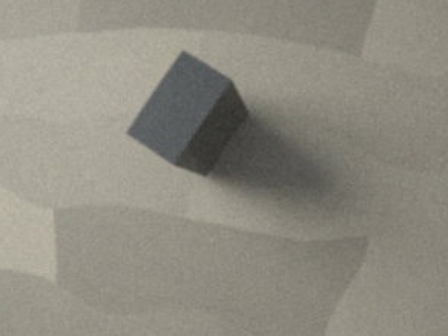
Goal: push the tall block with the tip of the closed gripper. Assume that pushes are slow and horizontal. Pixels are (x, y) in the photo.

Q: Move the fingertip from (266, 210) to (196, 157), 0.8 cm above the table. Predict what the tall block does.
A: It slides, and turns clockwise by about 30° (seen from above).
